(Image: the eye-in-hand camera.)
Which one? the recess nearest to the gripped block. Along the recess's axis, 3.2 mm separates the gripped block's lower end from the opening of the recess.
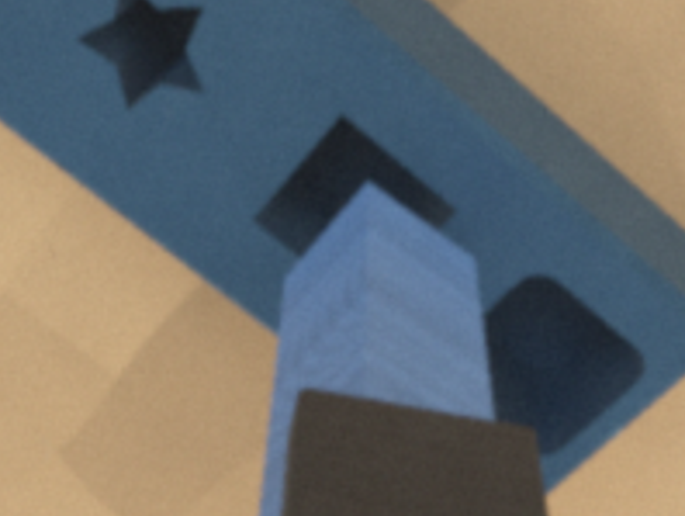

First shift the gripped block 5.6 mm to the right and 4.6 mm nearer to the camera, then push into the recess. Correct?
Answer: Not yet. That move goes the wrong way. Swing the gripped block's rear end 8° to the left and 4° nearer to the camera, pivoting on its tip. Shift the gripped block 5.6 mm to the left and 4.6 mm nearer to the camera. Then push it straight in.
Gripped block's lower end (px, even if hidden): (379, 265)
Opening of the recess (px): (353, 215)
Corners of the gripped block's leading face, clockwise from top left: (368, 184), (468, 256), (389, 340), (290, 274)
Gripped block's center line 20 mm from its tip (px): (379, 344)
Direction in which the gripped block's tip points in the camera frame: [0.00, -0.60, 0.80]
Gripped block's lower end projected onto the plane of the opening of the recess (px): (381, 256)
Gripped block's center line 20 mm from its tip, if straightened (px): (360, 330)
